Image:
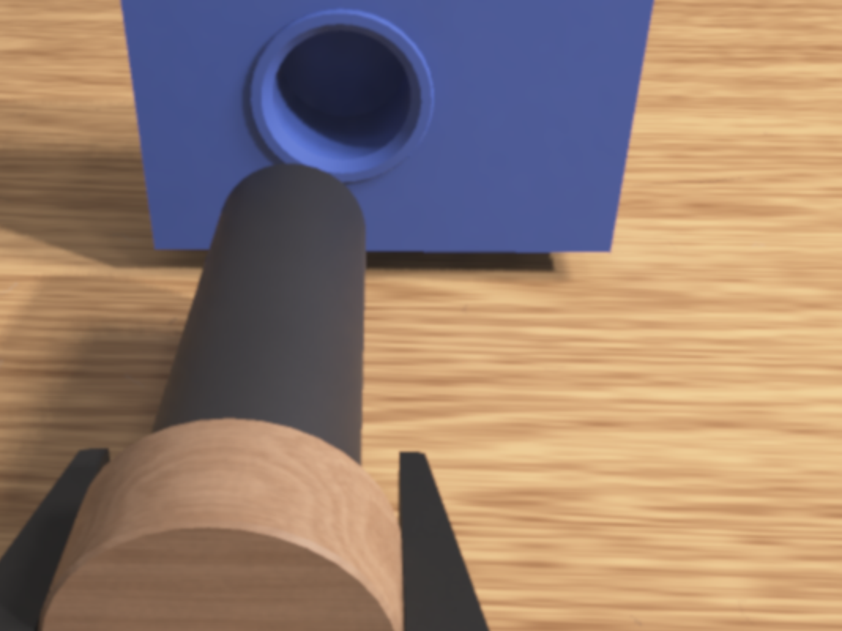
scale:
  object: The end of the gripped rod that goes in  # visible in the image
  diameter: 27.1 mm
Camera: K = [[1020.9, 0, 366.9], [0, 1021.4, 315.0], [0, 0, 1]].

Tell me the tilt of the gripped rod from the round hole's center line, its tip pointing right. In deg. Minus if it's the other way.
1
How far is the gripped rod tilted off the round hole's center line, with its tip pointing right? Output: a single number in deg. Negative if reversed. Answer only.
1
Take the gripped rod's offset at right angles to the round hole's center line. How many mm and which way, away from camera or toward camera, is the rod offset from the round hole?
15 mm away from the camera.
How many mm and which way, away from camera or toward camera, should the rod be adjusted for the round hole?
15 mm toward the camera.
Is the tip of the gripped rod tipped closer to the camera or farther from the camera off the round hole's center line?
farther
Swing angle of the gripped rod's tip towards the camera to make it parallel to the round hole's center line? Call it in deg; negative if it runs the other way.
6
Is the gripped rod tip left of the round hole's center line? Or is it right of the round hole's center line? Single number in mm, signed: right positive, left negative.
-7
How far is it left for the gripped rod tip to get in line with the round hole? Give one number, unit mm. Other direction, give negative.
-7
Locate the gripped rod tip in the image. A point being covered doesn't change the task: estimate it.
(293, 227)
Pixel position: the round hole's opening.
(341, 101)
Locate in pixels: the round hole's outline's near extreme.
(348, 34)
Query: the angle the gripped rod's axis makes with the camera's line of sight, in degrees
26
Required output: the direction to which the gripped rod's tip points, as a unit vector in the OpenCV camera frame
[0.01, -0.50, 0.86]
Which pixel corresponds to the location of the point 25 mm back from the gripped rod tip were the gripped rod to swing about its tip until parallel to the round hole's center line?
(283, 305)
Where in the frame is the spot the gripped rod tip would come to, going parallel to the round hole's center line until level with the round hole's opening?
(301, 166)
